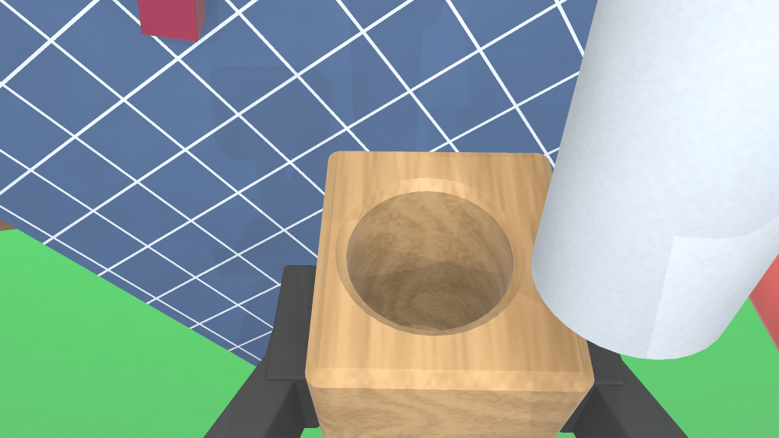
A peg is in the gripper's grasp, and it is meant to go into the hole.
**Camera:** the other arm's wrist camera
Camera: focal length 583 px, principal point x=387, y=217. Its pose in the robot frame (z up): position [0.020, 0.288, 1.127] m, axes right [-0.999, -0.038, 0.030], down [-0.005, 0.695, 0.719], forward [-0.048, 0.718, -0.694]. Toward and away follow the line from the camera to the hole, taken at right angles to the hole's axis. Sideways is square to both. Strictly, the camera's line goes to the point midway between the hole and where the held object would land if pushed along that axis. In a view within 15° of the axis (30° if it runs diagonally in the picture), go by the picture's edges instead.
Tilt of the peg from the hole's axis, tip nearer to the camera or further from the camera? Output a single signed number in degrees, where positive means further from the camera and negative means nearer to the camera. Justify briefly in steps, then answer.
If it were straight, the peg would be seen about 38° from end-on
It's seen about 45° from end-on
Its tail end leans 45 - 38 = 7° further from the camera, so its tip points nearer to the camera
Final answer: -7

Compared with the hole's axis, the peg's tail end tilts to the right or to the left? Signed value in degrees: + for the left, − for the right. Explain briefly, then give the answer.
Tip at x=627, y=276
30 mm back along its center line: x=698, y=119
If it were straight, that would be at x=709, y=142
The difference has a component of 13.1 px to the left
At about 8.99 px/mm, that's 13.1 / 8.99 = 1.5 mm
Its tail end leans asin(1.5 / 30) = 3° that way, so its tip points to the right
Final answer: 3

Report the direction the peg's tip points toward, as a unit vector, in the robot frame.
[-0.04, 1.00, 0.03]

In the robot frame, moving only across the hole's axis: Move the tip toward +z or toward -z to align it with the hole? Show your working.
Move to the right ≈ -33.4 mm, along [-0.92, 0.00, 0.40]
Move further from the camera ≈ 2.5 mm, along [-0.40, -0.12, -0.91]
z: -33.4 × 0.4 + 2.5 × -0.91 = -15.6 mm
Final answer: -z

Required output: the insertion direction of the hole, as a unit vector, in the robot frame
[-0.04, 0.99, -0.11]

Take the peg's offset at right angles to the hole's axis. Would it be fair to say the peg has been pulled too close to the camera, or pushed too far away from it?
pulled

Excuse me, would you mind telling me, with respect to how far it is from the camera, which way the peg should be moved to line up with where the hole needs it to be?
Farther from the camera

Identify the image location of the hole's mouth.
x=430, y=249

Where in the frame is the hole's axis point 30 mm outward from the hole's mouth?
x=440, y=138

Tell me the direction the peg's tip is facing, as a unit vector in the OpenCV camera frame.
[0.00, 0.71, 0.70]
